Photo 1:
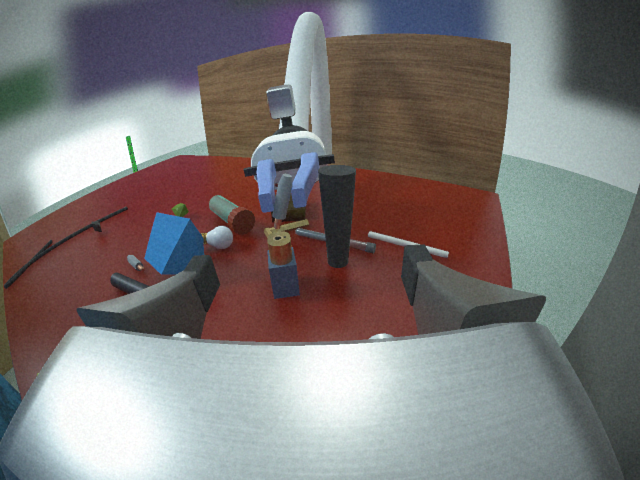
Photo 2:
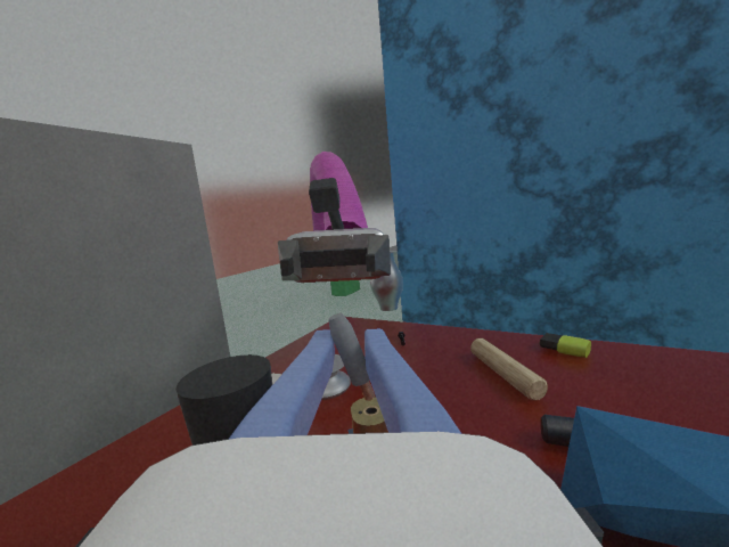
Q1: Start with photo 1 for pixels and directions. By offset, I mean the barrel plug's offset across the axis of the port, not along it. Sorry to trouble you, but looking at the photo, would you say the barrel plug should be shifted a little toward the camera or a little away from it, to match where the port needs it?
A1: toward
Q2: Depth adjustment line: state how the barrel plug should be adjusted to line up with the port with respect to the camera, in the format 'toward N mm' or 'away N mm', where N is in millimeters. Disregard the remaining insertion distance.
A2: toward 2.0 mm
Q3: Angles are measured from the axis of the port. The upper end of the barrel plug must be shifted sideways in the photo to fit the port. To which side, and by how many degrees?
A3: Left, 15.7°
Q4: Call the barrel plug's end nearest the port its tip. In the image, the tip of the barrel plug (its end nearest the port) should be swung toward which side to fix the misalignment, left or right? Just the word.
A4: right
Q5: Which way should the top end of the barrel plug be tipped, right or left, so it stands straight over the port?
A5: It should be tipped left.
